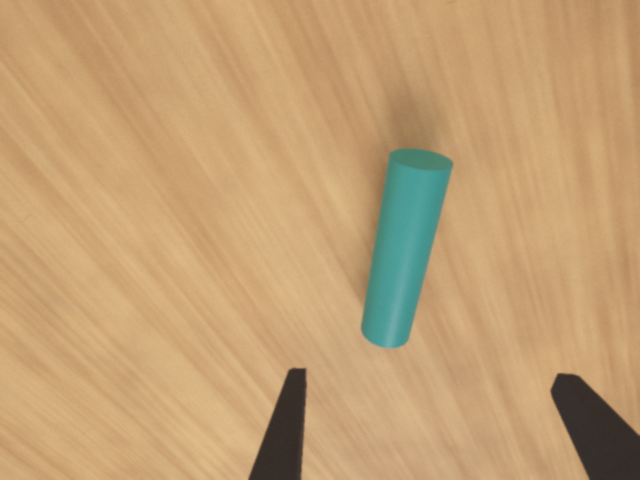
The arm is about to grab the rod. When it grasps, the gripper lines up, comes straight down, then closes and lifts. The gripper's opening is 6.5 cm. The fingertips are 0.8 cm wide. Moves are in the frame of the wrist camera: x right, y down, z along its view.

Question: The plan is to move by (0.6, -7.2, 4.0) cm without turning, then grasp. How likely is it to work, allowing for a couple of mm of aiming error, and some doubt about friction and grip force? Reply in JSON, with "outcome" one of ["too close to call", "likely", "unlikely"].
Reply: {"outcome": "too close to call"}

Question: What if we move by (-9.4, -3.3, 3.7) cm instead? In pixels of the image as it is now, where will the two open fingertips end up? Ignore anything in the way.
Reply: (48, 248) and (228, 250)

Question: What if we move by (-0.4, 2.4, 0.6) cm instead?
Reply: (291, 455) and (525, 462)

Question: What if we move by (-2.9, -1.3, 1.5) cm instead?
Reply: (213, 316) and (428, 320)
